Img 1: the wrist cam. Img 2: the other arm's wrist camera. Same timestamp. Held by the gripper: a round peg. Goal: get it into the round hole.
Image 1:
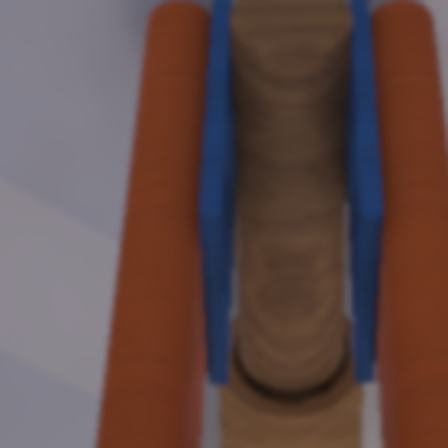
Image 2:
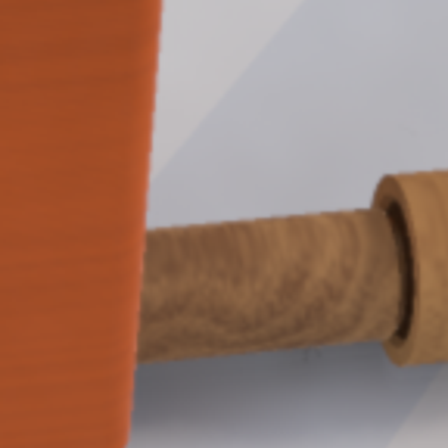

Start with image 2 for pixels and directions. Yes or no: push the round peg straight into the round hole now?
Yes. It's lined up and straight, so guide it straight in.
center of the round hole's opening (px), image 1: (291, 354)
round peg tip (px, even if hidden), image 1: (291, 351)
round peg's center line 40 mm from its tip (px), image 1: (291, 65)
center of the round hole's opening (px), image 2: (392, 271)
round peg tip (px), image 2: (390, 272)
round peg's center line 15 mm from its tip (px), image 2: (213, 290)
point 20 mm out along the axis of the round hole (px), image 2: (155, 294)
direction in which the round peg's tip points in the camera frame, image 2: [0.99, -0.11, 0.10]
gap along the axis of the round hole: 0.2 mm
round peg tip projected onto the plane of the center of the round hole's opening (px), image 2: (392, 272)
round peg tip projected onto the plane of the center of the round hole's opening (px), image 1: (291, 352)
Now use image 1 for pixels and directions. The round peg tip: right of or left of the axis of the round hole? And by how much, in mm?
0.0 mm
